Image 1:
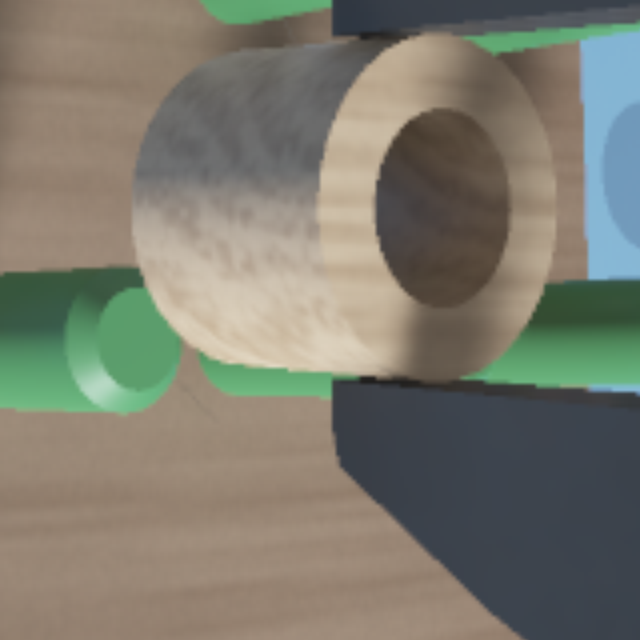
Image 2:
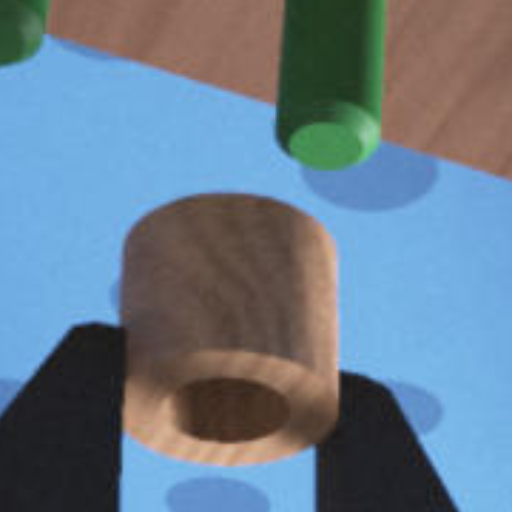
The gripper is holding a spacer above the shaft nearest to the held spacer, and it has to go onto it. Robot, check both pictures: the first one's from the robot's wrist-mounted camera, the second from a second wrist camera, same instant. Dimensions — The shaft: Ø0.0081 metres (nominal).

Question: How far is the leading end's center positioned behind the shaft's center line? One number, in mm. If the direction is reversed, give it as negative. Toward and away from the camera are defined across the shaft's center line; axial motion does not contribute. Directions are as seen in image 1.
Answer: -1.2

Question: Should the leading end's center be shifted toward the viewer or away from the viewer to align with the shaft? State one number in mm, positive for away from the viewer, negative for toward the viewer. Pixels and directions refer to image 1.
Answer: +1.2

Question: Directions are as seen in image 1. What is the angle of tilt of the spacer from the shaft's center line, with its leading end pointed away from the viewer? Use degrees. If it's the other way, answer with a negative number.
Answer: 0

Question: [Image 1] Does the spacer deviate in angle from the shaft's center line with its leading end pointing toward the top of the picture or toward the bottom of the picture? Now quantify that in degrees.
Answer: 3 deg up

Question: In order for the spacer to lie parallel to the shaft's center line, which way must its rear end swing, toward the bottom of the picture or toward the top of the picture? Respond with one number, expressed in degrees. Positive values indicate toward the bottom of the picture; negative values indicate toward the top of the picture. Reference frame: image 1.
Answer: -3

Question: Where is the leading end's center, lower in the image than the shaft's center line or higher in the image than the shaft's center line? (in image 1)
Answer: Higher

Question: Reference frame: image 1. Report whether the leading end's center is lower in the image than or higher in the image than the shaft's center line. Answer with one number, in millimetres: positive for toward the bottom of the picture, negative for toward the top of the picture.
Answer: -6.5
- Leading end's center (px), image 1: (251, 208)
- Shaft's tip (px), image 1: (138, 339)
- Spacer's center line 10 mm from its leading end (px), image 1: (393, 208)
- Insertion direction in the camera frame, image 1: [-0.55, 0.06, 0.83]
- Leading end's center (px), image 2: (229, 254)
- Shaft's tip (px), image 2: (326, 147)
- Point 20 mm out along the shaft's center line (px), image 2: (313, 367)
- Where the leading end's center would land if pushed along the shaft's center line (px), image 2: (240, 134)
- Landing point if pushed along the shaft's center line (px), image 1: (115, 220)

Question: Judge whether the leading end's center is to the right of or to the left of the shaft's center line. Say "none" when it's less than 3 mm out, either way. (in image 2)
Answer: Left

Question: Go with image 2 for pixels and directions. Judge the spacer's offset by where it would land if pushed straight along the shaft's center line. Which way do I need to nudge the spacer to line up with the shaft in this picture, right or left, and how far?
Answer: Right, 6.6 mm
